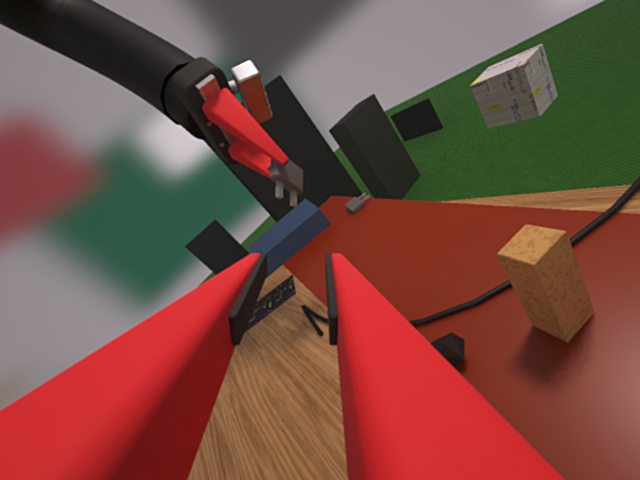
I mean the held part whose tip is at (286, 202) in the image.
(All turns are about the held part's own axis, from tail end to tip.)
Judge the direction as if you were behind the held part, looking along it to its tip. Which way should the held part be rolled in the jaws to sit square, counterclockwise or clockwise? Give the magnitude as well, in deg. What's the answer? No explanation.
Counterclockwise, 29 degrees

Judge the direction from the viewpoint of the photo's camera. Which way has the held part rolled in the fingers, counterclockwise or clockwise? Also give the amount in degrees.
Counterclockwise, 29 degrees

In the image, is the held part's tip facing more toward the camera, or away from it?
Toward

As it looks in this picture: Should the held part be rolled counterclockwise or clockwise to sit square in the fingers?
Clockwise

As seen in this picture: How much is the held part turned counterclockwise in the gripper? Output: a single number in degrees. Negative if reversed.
+29
